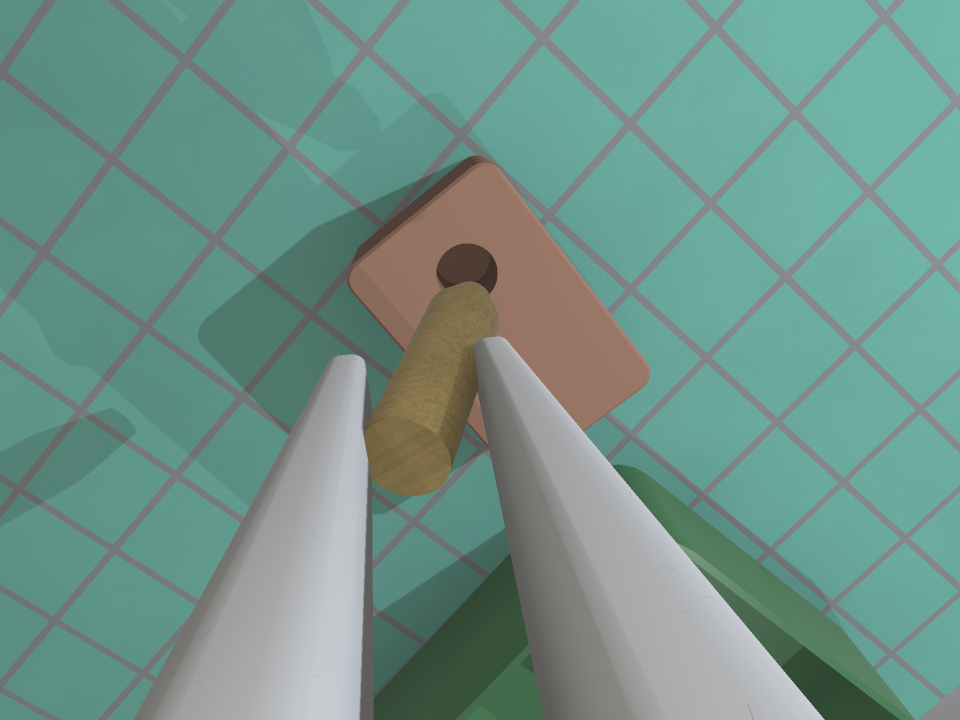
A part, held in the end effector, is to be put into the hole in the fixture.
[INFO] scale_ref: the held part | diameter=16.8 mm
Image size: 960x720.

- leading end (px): (471, 299)
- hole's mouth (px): (467, 274)
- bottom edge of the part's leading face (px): (472, 316)
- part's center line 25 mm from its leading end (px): (449, 351)
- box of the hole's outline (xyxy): [436, 243, 497, 303]
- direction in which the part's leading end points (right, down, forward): [0.18, -0.51, 0.84]

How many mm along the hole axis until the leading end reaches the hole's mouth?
Unclear from nearly end-on: probably 30 to 53 mm. A side view would help.
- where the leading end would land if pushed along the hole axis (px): (463, 271)
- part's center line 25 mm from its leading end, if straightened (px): (478, 327)

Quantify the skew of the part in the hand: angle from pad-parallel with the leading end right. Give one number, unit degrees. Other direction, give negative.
17

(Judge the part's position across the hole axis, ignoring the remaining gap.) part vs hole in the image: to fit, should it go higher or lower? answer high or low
low

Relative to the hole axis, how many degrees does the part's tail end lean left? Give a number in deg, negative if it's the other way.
14

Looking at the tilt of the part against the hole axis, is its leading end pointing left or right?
right

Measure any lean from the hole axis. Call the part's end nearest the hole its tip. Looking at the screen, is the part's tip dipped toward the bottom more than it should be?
No

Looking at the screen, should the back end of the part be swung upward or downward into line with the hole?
upward
